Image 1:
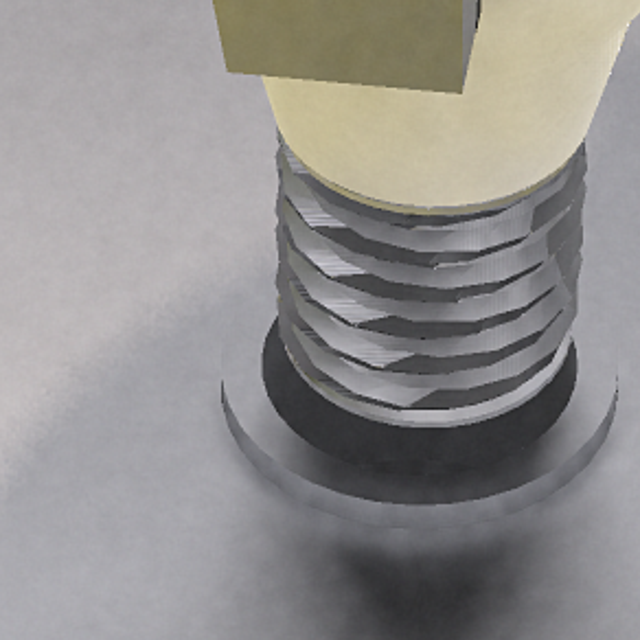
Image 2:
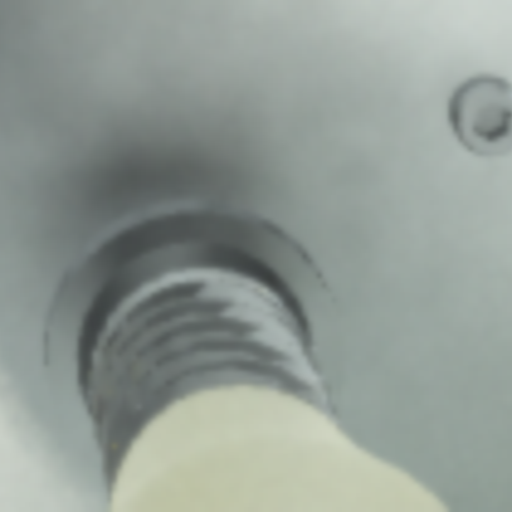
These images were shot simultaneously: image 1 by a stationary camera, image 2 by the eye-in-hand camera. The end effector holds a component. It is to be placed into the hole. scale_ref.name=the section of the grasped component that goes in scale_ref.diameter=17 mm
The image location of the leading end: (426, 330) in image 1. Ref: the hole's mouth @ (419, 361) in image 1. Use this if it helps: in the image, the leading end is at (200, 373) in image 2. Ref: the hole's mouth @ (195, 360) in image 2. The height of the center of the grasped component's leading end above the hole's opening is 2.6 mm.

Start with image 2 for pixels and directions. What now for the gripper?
It's lined up and straight, so push it straight in.
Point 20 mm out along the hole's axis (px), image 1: (423, 89)
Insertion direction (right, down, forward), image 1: [0.02, 0.66, 0.75]
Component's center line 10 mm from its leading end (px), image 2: (223, 452)
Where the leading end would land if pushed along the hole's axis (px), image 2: (195, 355)
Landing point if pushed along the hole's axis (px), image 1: (425, 362)
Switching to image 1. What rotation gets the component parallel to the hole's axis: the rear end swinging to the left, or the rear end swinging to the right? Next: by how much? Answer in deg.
0°
